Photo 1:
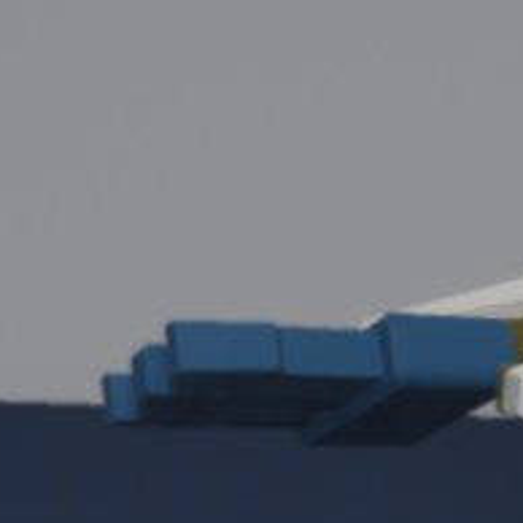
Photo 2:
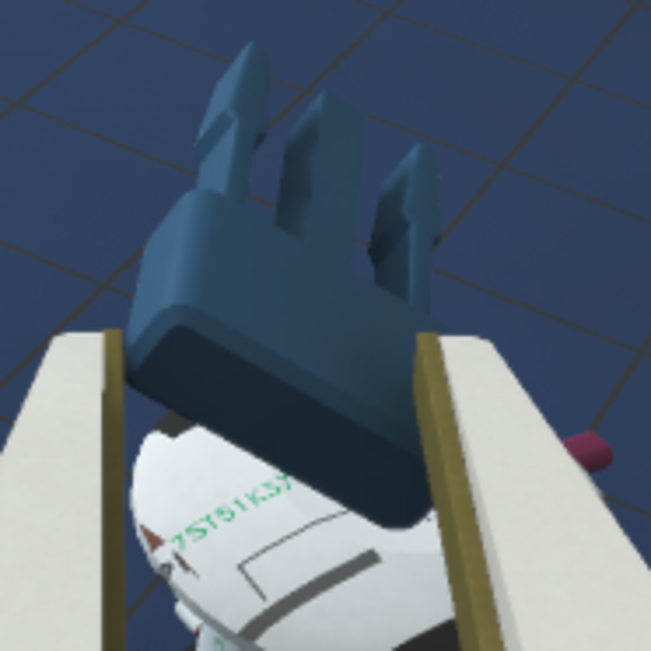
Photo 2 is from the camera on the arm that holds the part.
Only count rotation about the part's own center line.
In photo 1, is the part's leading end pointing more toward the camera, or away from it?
toward
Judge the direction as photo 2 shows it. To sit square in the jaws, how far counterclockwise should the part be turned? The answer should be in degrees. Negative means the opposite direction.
30
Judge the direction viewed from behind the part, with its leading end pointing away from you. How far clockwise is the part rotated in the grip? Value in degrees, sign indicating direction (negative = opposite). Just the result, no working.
30
